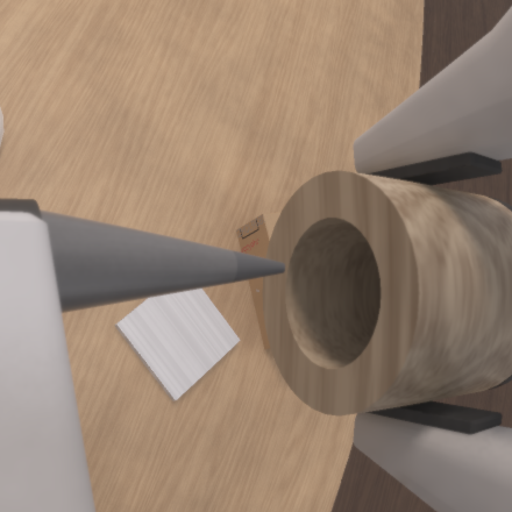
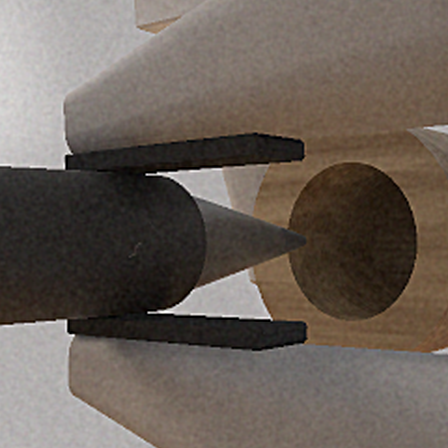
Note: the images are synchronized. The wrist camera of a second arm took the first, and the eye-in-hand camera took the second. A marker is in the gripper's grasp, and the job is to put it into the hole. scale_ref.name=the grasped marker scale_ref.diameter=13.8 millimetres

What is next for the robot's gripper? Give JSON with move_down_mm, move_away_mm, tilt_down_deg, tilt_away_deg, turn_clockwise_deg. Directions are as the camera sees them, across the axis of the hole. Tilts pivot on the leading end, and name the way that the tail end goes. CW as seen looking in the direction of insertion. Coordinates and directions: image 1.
{"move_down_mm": 3.2, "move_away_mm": 0.1, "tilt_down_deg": 0, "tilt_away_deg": 0, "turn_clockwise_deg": 0}
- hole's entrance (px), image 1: (328, 293)
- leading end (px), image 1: (282, 267)
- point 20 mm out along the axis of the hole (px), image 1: (200, 293)
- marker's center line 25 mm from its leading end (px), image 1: (96, 264)
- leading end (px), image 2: (302, 240)
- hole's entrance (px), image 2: (350, 241)
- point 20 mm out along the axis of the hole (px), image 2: (277, 242)
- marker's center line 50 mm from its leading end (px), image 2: (34, 245)
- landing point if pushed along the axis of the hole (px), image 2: (329, 240)
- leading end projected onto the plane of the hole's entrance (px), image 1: (329, 269)
